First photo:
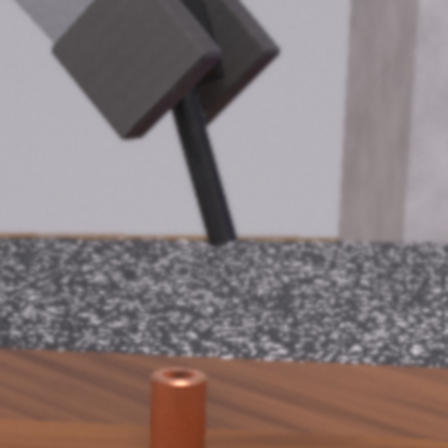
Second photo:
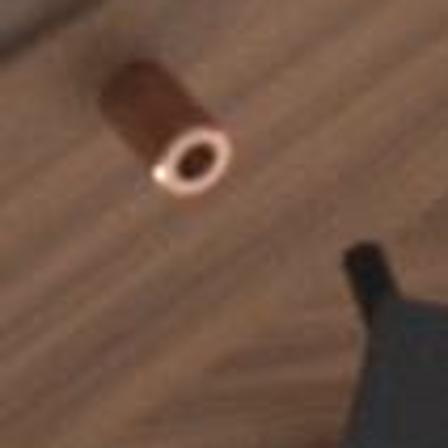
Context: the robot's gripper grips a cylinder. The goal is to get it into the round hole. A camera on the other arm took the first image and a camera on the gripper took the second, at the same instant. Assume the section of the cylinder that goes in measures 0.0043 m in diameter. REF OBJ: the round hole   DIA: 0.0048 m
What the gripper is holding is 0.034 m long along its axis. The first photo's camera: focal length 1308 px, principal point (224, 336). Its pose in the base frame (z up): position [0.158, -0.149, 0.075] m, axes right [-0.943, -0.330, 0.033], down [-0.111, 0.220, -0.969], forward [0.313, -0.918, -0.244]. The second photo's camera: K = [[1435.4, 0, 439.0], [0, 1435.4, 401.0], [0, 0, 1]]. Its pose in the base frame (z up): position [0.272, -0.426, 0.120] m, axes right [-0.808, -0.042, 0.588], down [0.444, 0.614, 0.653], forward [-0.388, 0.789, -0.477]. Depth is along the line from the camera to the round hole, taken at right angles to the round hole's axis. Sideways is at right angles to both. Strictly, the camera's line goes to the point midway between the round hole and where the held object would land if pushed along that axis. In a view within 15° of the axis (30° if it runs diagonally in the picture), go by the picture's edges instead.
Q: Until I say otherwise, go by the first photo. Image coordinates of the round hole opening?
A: (179, 374)
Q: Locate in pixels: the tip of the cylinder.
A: (223, 243)
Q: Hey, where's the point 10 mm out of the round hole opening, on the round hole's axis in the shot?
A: (180, 309)
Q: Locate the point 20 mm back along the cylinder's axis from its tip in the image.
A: (185, 108)
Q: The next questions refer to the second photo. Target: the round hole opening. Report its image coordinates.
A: (196, 162)
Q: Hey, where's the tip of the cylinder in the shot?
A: (362, 257)
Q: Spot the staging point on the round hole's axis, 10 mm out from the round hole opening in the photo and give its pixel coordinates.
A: (248, 221)
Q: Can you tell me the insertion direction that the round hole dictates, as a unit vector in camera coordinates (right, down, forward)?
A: [-0.59, -0.65, 0.48]
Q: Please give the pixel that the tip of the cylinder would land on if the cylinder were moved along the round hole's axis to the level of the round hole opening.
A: (249, 136)
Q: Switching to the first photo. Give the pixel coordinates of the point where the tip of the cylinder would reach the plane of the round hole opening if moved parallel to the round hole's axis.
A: (219, 379)
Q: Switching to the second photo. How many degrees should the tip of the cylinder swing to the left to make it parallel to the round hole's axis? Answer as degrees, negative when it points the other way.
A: 16.5
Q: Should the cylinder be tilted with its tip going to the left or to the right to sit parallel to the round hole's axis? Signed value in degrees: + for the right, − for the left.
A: -16.5
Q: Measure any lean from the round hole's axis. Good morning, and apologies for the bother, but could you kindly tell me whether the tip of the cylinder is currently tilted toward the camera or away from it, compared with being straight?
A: Away
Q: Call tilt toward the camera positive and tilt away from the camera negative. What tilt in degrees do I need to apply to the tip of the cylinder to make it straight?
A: +9.7°
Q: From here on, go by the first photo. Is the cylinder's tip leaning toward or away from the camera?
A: It's leaning toward the camera.
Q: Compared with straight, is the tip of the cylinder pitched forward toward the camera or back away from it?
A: The tip is pitched forward toward the camera.
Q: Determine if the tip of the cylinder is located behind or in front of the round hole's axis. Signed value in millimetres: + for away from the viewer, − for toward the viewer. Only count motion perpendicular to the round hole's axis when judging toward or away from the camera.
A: -2
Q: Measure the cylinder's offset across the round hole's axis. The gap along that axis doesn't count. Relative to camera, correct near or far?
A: Far
